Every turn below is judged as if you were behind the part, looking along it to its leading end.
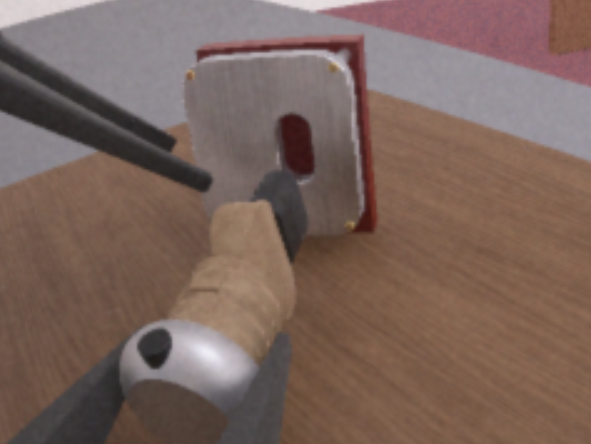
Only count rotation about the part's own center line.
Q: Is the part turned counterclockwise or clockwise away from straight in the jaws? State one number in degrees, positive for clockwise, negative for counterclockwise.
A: -5
